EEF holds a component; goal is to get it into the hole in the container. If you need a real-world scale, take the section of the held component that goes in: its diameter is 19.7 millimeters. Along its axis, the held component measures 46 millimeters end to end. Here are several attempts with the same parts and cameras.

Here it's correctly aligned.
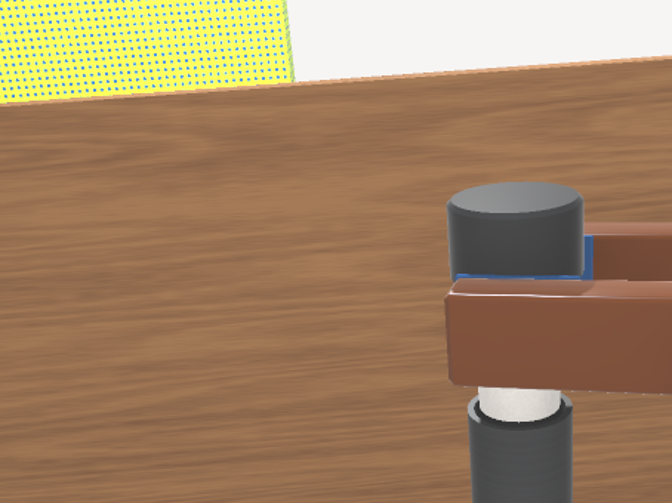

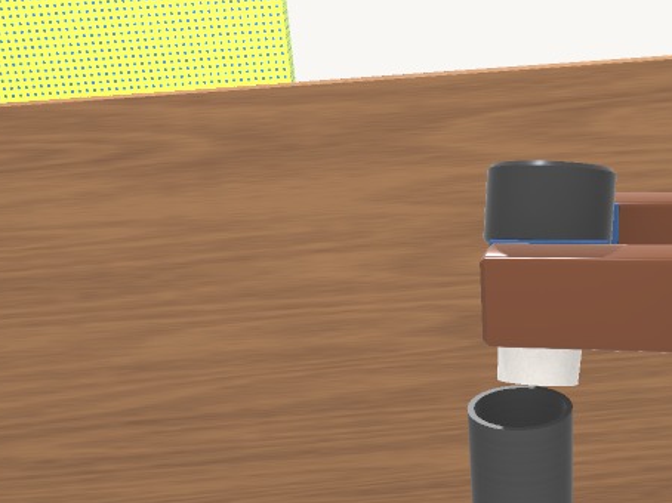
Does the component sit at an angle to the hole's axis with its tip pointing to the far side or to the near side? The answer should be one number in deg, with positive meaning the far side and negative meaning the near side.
-18
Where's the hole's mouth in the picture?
(519,406)
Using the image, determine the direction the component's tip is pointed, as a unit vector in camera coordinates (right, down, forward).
[-0.05, 0.99, 0.13]
